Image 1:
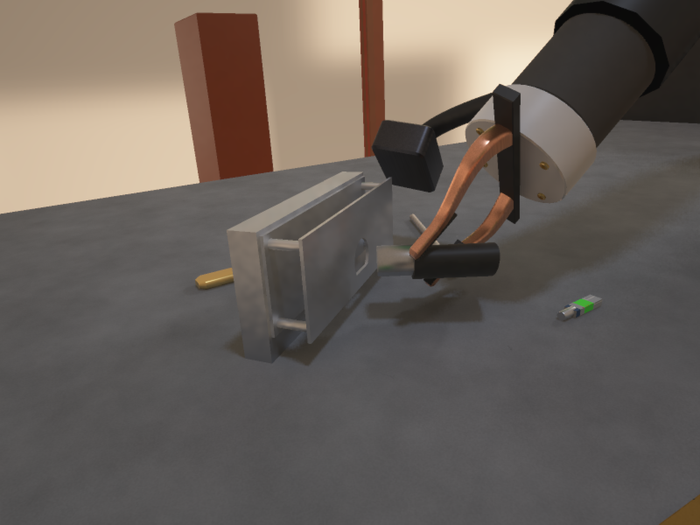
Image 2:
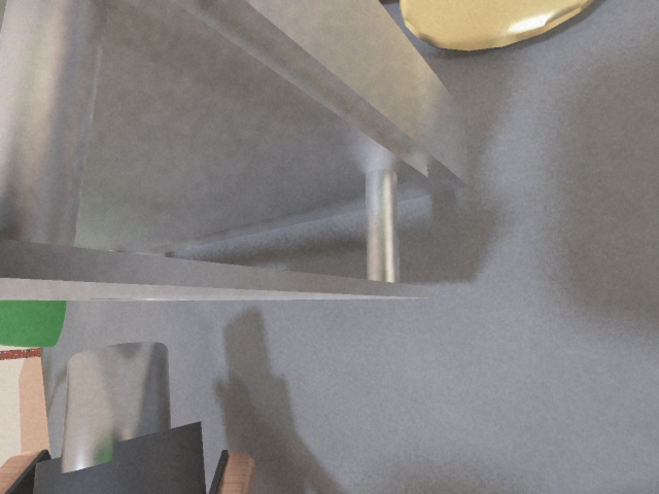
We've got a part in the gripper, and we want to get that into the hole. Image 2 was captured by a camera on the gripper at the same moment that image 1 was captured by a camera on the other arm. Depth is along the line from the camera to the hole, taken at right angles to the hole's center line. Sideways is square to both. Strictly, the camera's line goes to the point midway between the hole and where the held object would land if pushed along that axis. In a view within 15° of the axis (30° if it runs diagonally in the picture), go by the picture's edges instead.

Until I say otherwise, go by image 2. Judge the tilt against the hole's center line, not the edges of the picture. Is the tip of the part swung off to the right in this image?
No.
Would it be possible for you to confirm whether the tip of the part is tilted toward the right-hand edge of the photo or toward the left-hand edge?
It is tilted toward the left-hand edge.
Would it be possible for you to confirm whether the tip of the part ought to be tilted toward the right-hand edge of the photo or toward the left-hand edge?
It ought to be tilted toward the right-hand edge.
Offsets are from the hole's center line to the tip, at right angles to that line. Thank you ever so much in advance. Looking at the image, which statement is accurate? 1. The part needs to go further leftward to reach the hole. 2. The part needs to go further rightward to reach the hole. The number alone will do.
2
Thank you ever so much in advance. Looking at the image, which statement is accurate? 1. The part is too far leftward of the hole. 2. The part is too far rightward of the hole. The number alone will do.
1
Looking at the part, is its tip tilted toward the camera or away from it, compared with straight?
away
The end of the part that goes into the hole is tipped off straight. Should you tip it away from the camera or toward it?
toward
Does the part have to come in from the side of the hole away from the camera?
Yes
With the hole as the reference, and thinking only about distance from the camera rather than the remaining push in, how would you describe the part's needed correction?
Closer to the camera
